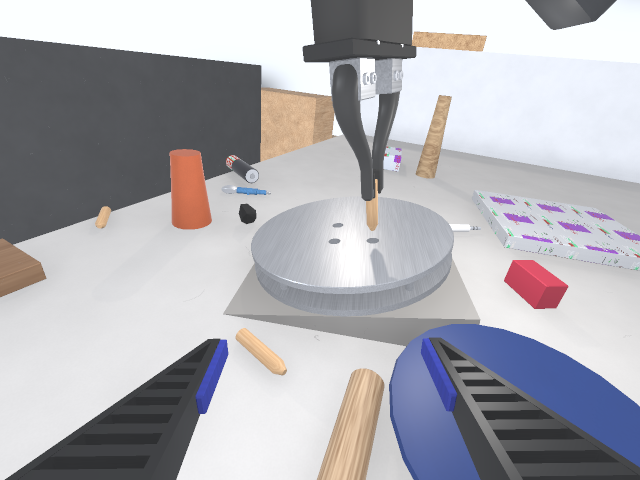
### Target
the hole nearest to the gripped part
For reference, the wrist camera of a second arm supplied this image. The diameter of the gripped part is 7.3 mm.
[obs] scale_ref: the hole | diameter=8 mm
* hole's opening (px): (372, 240)
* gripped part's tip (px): (372, 229)
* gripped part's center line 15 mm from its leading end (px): (372, 207)
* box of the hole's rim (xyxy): [366, 237, 379, 243]
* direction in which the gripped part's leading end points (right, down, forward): [0.09, 0.90, 0.43]
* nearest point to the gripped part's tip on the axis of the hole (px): (372, 229)
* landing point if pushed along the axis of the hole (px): (372, 240)
